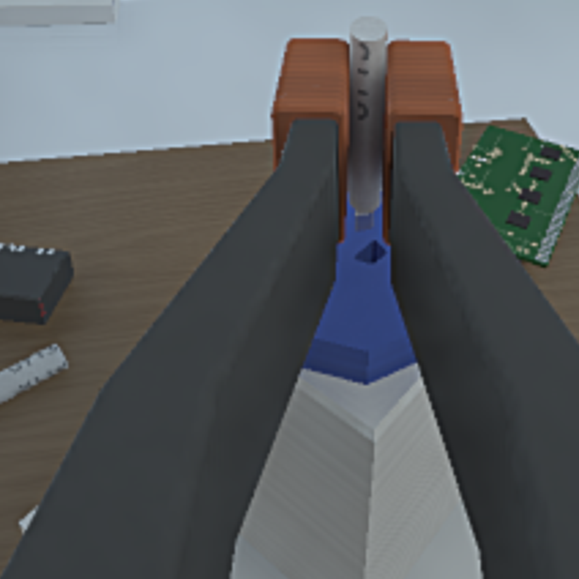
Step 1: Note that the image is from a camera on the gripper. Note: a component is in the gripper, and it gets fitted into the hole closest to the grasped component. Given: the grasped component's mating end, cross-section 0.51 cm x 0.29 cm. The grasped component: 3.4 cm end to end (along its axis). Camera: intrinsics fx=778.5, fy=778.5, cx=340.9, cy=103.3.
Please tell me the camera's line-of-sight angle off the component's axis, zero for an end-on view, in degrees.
50 deg
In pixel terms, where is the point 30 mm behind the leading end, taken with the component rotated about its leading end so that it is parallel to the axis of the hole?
(373,56)
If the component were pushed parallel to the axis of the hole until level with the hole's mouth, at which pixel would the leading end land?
(362,252)
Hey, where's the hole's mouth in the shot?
(371,253)
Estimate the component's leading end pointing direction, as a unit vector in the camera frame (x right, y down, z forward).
[0.00, 0.86, 0.52]
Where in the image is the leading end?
(364,221)
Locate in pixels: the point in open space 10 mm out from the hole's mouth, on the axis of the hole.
(374,206)
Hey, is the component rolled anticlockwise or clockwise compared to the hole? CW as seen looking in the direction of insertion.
anticlockwise
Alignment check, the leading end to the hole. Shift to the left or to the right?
right
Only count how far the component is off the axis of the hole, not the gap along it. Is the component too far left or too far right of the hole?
left
